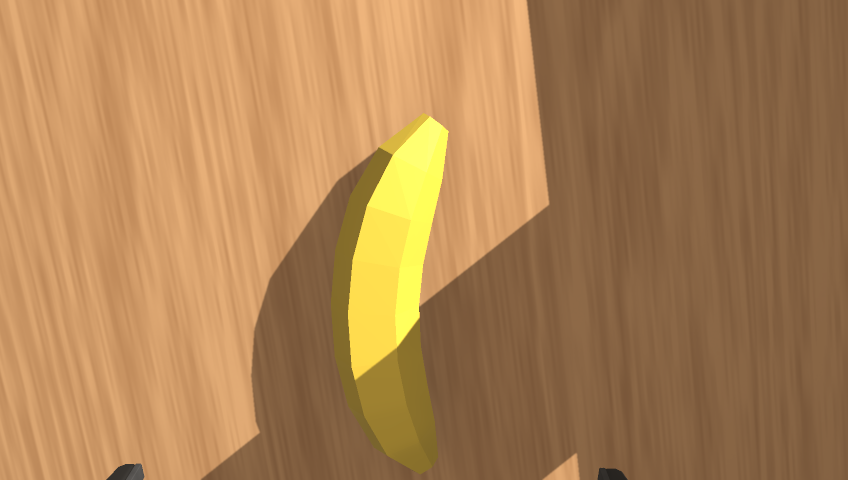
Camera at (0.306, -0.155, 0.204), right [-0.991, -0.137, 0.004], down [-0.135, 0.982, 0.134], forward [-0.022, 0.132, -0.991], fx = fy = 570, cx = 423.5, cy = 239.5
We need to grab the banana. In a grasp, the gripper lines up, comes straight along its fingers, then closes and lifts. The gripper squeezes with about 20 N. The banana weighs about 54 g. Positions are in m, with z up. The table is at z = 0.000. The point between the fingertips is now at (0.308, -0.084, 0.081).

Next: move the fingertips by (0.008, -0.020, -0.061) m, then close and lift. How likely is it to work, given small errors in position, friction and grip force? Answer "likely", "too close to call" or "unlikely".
too close to call

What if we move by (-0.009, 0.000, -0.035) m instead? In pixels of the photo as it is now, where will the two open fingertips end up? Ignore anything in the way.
(234, 409) and (592, 412)

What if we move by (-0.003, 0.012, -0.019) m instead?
(186, 474) and (579, 477)

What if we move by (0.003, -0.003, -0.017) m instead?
(166, 421) and (568, 425)

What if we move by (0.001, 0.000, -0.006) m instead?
(149, 455) and (584, 459)
